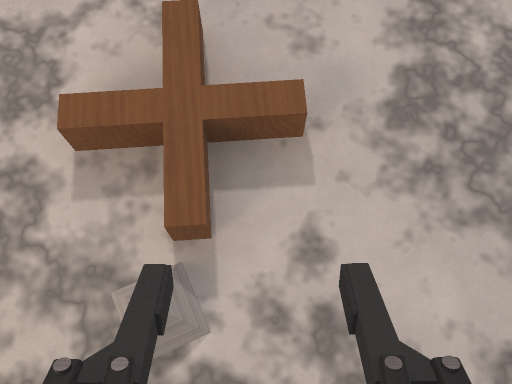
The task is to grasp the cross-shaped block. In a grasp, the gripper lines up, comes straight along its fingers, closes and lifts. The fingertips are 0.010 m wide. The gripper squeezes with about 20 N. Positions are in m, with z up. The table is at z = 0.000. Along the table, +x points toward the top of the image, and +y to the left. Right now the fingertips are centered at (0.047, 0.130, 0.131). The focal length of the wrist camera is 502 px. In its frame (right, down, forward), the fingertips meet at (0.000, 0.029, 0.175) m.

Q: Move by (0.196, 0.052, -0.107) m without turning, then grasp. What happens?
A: It's held firmly, and lifts cleanly.

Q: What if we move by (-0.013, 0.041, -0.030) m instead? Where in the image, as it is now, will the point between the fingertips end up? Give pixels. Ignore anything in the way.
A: (151, 322)

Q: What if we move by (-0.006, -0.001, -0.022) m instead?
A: (258, 301)

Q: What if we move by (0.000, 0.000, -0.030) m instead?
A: (256, 287)

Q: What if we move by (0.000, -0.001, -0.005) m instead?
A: (258, 277)

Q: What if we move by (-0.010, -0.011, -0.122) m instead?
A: (274, 329)

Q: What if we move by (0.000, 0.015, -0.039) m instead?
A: (220, 291)

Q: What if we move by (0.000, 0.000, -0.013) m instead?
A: (256, 281)
